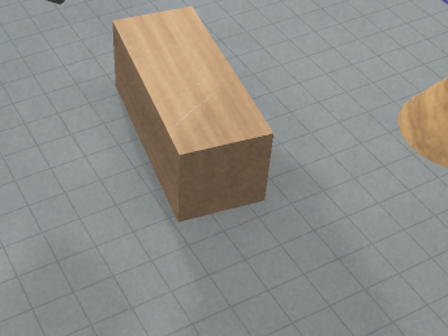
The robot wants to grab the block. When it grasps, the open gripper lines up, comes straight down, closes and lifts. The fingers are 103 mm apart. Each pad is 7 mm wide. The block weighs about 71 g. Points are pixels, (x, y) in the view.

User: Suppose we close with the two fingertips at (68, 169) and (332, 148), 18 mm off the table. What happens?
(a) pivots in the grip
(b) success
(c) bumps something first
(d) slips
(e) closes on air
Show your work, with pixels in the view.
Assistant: Way in: clear.
The fingers overlap it by 18 mm from their tips.
Width at the pads: 37 mm
Once gripped, the pads press on it about 10° from head-on.
Weight: about 71 g
Center of mass: (185, 106), 32 mm horizontally from the middle of where it's gripped
The pads can hold that.
Answer: b
